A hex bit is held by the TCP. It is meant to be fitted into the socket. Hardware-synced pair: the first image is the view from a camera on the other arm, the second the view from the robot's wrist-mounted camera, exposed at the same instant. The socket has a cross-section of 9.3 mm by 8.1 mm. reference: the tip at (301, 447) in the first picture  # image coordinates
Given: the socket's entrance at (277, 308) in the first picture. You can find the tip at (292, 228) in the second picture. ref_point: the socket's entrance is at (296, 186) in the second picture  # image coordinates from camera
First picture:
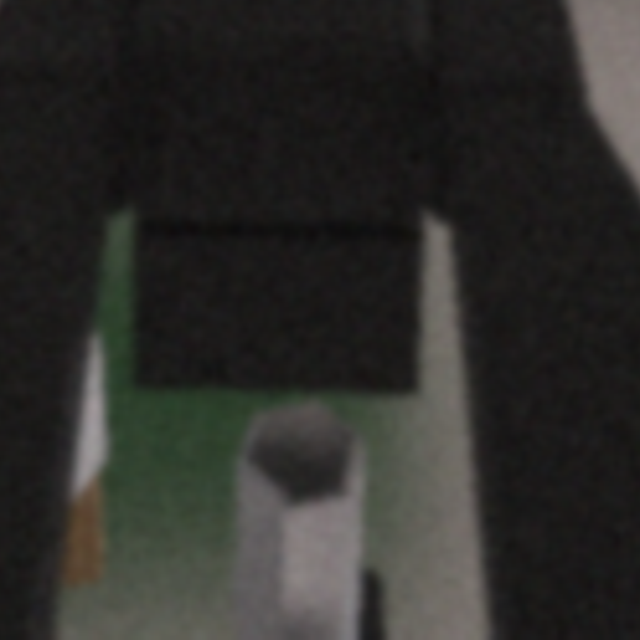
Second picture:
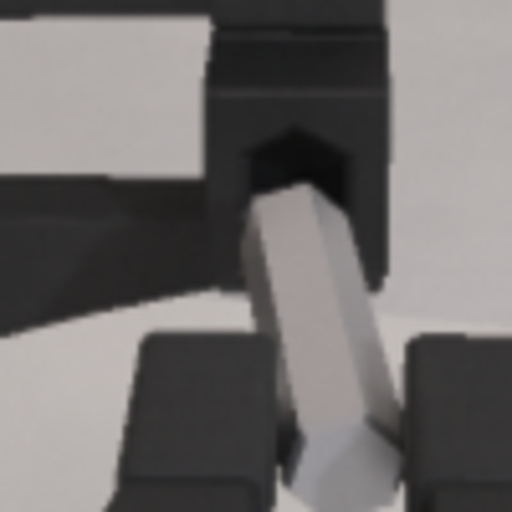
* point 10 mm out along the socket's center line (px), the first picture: (275, 439)
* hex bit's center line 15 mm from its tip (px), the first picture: (297, 607)
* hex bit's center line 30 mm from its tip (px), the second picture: (343, 454)
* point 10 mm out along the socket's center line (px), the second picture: (293, 245)
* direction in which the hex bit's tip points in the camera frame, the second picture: [-0.10, -0.30, 0.95]
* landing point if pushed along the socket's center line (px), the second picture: (295, 167)
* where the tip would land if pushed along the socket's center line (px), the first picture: (304, 310)

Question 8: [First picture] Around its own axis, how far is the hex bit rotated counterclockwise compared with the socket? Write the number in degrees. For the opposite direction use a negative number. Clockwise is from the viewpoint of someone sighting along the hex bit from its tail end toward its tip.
-15.7

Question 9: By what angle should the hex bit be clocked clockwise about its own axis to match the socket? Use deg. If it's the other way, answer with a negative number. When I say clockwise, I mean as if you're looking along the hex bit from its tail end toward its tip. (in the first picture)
-15.7

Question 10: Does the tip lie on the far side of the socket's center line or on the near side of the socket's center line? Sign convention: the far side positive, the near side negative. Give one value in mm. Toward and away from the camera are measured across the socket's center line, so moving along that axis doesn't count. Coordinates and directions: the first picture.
0

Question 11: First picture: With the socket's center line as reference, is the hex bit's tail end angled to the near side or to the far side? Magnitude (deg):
far side, 7.7 degrees

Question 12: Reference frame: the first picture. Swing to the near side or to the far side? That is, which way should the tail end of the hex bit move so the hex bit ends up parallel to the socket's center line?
near side
